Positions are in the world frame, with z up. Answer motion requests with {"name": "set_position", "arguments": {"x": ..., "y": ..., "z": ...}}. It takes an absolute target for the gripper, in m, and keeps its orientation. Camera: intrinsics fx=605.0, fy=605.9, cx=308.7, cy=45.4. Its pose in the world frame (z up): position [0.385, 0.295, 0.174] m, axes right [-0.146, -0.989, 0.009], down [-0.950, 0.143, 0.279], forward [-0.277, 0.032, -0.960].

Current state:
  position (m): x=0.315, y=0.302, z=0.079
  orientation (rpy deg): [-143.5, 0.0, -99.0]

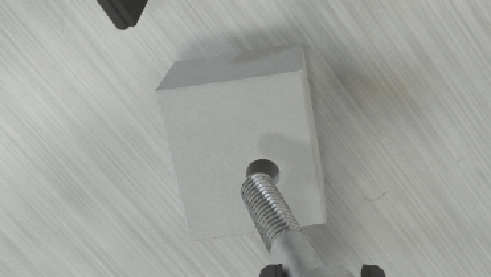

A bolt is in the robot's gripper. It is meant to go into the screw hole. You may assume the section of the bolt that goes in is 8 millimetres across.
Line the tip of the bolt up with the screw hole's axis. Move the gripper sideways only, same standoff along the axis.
{"name": "set_position", "arguments": {"x": 0.305, "y": 0.304, "z": 0.079}}
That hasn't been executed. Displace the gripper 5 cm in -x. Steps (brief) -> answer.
Now at x=0.315, y=0.302, z=0.079
Move by x=-0.050, y=0.000, z=0.000
x: 0.315 - 0.050 = 0.265
y: 0.302 + 0.000 = 0.302
z: 0.079 + 0.000 = 0.079
Answer: {"name": "set_position", "arguments": {"x": 0.265, "y": 0.302, "z": 0.079}}
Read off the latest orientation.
[-143.5, 0.0, -99.0]
